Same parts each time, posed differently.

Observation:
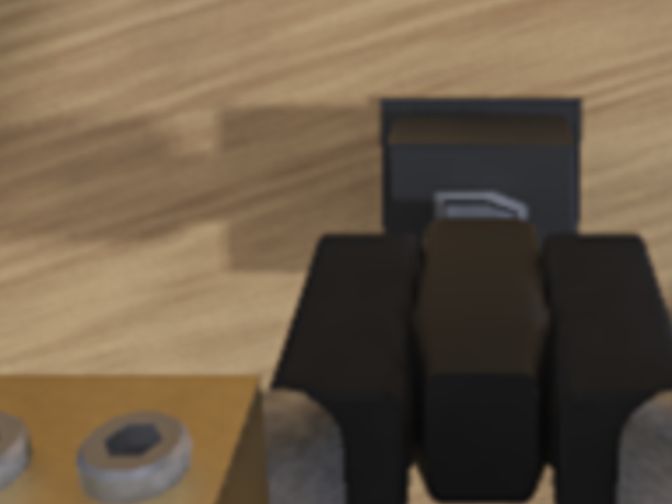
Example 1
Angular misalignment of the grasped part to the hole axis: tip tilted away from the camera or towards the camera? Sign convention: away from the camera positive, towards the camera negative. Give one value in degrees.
0

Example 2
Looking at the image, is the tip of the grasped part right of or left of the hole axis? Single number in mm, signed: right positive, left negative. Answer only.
0.0

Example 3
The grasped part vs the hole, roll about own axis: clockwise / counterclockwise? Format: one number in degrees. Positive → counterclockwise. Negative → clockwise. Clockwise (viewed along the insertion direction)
0
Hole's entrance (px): (481, 237)
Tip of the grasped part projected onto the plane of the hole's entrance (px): (481, 237)
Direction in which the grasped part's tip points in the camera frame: [0.00, -0.21, 0.98]

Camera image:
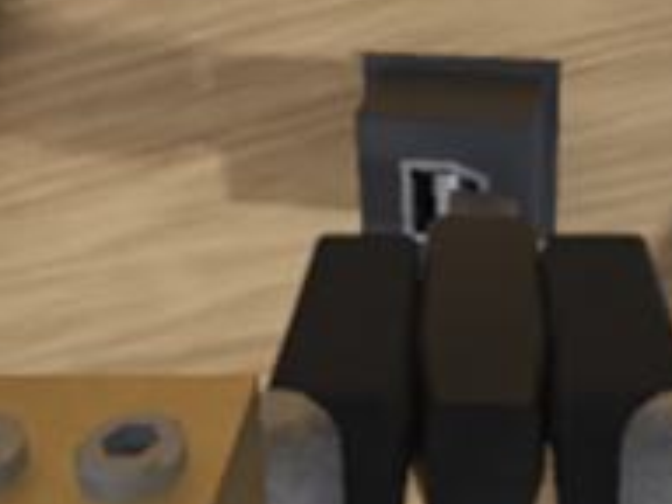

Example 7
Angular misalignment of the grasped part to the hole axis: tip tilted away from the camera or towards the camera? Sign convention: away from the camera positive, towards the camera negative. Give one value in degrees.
+7

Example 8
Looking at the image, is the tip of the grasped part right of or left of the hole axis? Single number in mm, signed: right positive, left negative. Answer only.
+4.4

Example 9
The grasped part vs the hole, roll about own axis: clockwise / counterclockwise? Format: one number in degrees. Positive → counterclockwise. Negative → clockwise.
-2
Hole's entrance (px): (445, 203)
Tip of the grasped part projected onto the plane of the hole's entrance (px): (486, 201)
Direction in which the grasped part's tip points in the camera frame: [0.00, -0.31, 0.95]

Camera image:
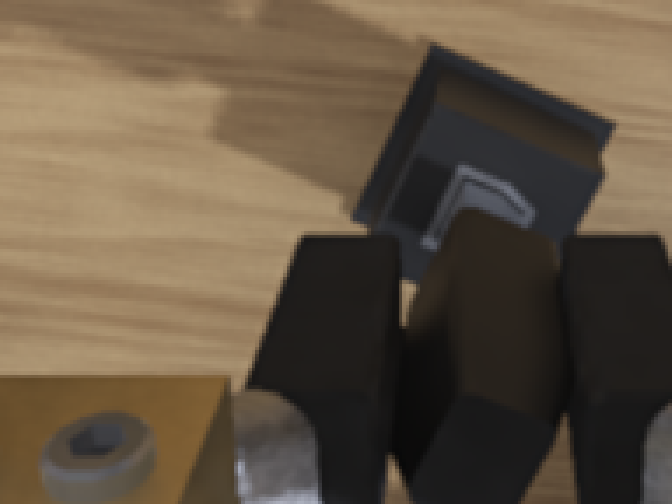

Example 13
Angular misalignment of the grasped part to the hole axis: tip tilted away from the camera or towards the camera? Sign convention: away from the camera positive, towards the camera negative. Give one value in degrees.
0

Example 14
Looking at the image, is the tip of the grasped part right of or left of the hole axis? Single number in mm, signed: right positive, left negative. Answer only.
0.0

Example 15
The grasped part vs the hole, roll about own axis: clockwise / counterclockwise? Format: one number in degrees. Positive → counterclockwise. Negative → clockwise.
0
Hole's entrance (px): (481, 221)
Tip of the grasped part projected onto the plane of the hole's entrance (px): (481, 221)
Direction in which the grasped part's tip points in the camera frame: [0.00, -0.31, 0.95]

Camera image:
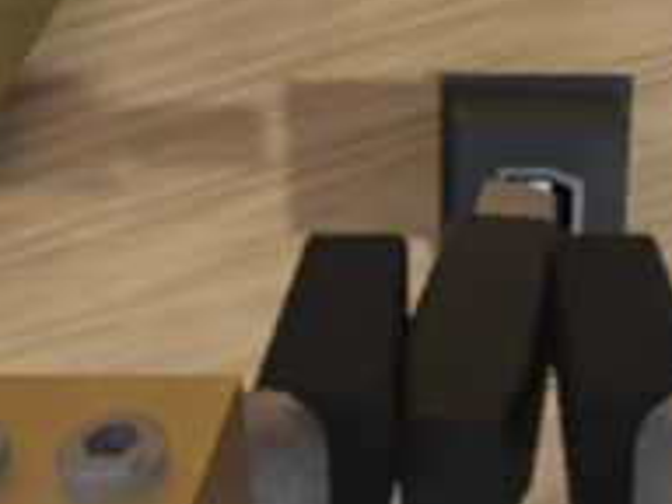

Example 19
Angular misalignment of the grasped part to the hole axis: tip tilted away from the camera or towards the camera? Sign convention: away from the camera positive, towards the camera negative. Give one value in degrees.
-5

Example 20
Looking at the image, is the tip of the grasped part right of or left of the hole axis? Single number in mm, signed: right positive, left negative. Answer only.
-2.2

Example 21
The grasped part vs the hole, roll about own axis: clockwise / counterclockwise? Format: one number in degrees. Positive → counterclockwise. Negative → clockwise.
+1
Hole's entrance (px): (539, 210)
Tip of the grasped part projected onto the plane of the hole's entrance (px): (518, 188)
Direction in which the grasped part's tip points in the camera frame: [0.16, -0.37, 0.92]

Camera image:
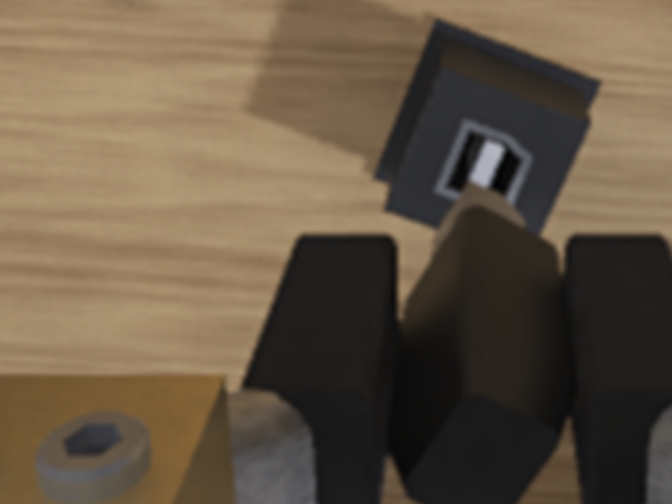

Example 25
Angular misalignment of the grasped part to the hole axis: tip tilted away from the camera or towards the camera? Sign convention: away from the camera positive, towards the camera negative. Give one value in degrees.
0

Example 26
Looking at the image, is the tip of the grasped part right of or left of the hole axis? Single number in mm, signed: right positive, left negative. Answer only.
-0.6

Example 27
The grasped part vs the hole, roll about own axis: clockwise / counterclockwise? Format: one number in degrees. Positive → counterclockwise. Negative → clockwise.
-9
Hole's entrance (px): (485, 169)
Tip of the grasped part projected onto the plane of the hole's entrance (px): (481, 160)
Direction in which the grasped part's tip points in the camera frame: [0.00, -0.31, 0.95]

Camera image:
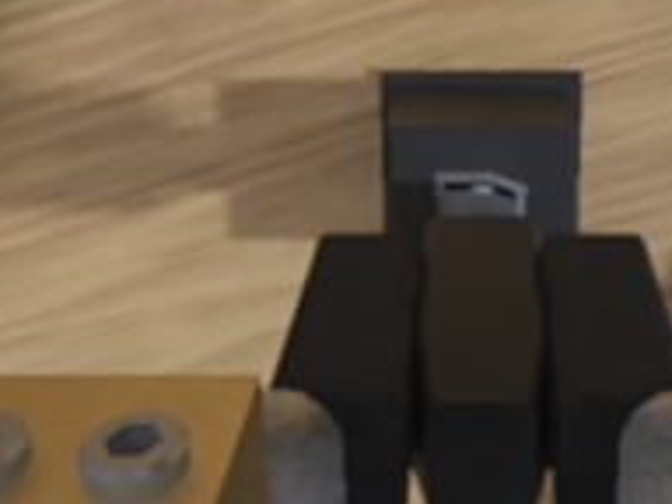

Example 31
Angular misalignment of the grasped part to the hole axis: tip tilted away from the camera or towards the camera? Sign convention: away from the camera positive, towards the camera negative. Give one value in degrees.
0

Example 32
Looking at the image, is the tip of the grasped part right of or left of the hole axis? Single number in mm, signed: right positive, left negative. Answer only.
0.0

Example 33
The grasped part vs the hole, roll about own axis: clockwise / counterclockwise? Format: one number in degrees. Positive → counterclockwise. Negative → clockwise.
0
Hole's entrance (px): (481, 216)
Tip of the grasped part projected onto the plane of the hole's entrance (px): (481, 216)
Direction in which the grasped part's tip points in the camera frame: [0.00, -0.31, 0.95]

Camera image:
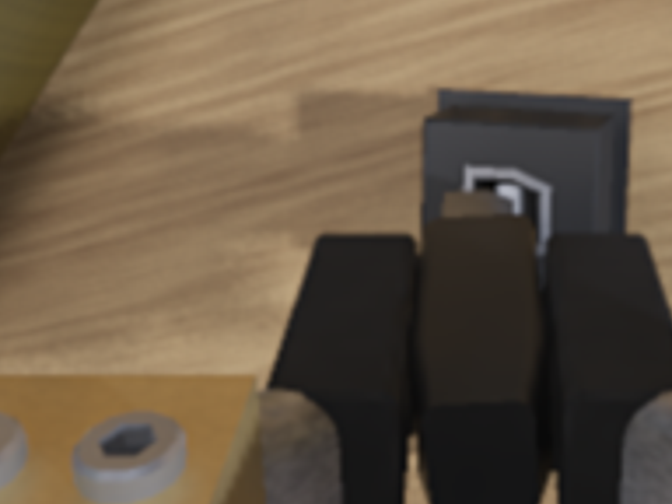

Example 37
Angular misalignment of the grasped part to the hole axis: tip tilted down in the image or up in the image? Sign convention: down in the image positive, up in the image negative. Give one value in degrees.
-13

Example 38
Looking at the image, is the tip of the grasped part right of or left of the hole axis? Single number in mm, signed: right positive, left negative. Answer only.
-1.9

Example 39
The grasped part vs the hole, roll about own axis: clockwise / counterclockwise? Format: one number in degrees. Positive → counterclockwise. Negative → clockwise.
+3
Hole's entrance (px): (506, 216)
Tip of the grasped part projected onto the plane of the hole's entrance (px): (489, 216)
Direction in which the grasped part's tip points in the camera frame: [0.00, -0.31, 0.95]

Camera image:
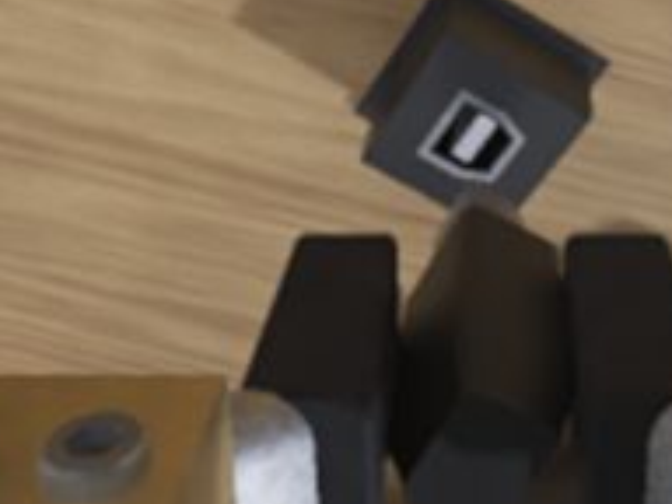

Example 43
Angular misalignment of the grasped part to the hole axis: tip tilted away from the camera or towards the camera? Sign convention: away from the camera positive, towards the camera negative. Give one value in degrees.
+10

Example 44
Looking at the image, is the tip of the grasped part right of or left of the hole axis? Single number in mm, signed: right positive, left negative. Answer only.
+1.6

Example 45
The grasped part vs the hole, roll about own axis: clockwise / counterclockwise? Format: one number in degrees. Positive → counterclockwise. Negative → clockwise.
+3
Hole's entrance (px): (474, 141)
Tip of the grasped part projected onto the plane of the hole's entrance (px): (486, 155)
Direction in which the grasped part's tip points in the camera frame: [0.00, -0.31, 0.95]
